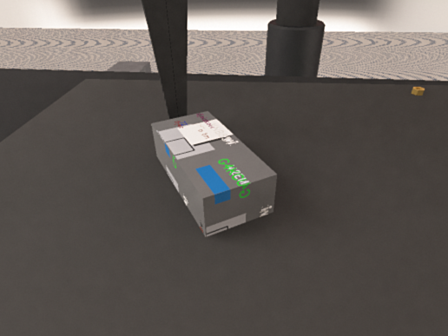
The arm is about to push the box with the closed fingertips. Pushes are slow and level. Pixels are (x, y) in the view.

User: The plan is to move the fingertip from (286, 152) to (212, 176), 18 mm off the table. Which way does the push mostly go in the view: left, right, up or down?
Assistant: left

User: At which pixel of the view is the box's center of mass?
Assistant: (206, 163)

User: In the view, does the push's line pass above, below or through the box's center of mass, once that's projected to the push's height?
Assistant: Below it

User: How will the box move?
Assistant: It slides, and turns clockwise by about 35° (seen from above).
